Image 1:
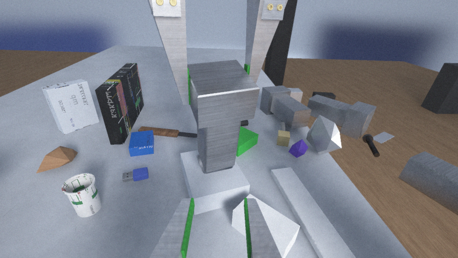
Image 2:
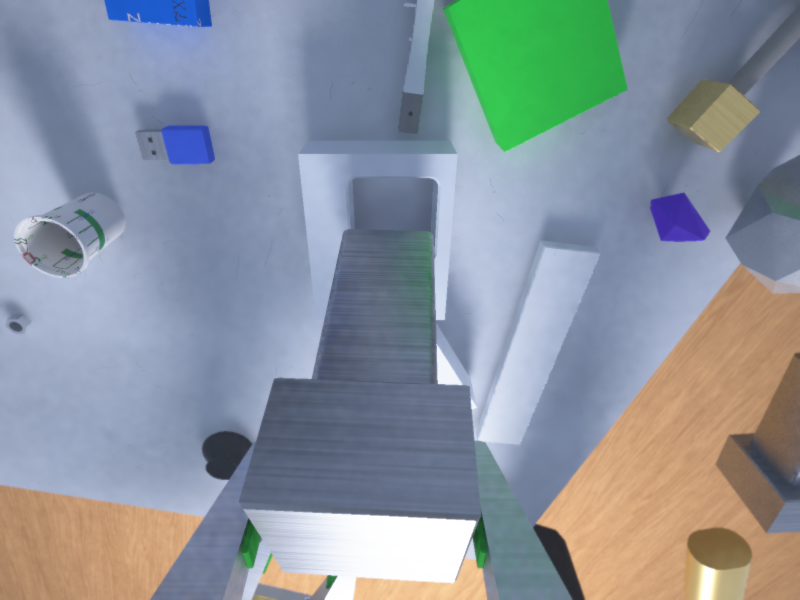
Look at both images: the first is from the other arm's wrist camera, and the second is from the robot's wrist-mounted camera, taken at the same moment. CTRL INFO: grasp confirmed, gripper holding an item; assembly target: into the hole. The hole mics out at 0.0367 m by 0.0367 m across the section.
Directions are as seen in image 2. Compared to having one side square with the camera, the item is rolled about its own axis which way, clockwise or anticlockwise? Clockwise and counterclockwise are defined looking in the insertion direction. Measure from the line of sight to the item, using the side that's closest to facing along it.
Anticlockwise
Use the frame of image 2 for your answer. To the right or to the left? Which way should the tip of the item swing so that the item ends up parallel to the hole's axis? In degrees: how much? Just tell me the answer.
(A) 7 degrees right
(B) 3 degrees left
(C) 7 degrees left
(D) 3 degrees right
B
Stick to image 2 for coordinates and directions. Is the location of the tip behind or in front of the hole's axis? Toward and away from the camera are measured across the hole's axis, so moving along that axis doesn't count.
Behind
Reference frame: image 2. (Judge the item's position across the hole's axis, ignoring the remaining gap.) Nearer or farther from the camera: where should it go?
nearer
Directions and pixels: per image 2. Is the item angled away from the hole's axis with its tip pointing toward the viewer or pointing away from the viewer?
Toward
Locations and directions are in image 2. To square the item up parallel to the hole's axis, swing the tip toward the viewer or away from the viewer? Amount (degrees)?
13 degrees away
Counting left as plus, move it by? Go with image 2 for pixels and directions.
-2.0 mm
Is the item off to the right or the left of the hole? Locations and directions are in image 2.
It's off to the left.
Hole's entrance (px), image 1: (214, 160)
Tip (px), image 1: (215, 156)
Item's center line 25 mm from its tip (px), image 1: (216, 142)
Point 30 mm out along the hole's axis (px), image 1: (214, 140)
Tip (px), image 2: (388, 265)
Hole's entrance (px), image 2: (393, 221)
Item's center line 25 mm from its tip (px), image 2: (384, 309)
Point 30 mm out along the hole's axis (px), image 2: (393, 252)
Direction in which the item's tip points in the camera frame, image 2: [0.05, -0.70, 0.71]
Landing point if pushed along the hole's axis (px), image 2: (388, 248)
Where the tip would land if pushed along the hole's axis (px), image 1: (215, 167)
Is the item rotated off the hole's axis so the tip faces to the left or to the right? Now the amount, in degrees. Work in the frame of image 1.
1 degree left
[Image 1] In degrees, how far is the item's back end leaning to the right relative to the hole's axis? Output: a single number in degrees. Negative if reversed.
1
